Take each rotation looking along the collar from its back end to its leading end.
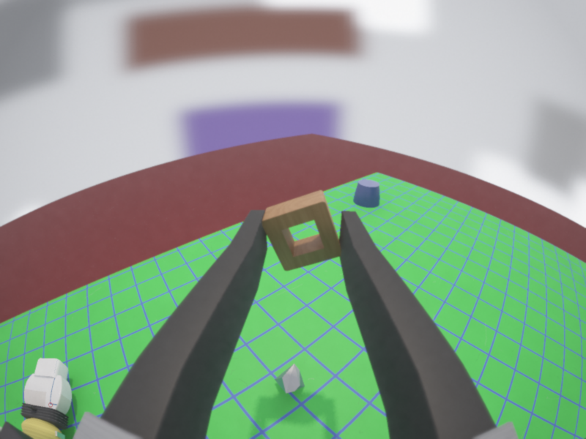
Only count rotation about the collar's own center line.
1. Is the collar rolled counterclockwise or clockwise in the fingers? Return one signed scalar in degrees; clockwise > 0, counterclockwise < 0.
-20
